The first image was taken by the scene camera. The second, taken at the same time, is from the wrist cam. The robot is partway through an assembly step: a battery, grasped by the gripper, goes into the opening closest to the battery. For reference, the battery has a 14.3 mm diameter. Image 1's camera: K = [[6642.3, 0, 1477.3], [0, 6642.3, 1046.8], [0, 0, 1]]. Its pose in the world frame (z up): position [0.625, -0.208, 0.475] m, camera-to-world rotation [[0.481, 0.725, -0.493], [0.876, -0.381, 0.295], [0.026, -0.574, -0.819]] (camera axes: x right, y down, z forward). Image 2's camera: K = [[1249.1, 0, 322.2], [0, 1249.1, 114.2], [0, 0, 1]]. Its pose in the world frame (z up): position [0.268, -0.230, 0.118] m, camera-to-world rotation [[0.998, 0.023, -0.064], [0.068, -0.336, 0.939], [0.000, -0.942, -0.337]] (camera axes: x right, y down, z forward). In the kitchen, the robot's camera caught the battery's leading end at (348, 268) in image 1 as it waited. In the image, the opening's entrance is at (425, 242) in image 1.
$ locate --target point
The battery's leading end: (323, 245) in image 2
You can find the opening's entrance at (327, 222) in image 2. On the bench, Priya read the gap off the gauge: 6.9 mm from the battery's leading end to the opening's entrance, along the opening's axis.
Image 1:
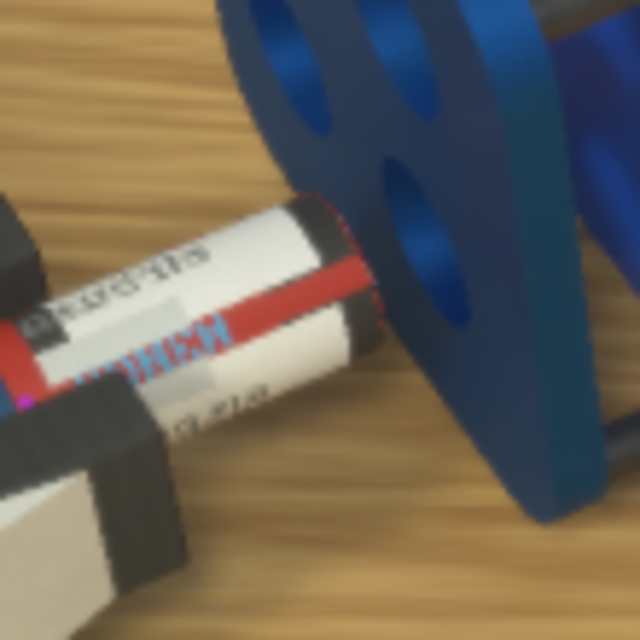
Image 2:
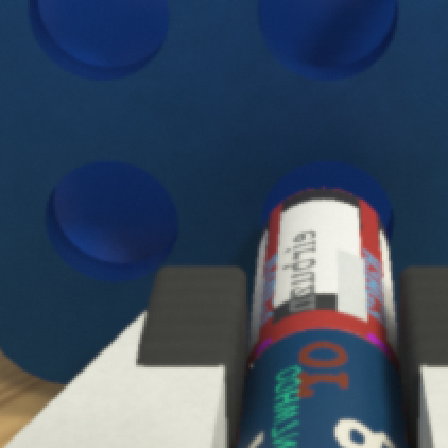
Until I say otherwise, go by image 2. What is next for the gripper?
It's lined up and straight, so push it straight in.
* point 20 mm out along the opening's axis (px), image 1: (209, 336)
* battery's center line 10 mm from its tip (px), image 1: (240, 315)
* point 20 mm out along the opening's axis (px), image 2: (327, 303)
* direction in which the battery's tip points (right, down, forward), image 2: [0.00, -0.34, 0.94]
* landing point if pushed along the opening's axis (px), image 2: (323, 219)
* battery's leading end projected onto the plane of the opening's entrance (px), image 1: (422, 236)

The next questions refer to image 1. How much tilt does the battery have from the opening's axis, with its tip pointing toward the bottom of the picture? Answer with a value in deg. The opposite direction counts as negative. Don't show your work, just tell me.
0.1

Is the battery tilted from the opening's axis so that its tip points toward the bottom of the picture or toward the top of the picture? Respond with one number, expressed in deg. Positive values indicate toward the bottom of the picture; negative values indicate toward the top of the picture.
0.1

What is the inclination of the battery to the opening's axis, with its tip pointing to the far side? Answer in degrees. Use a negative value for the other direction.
-0.1
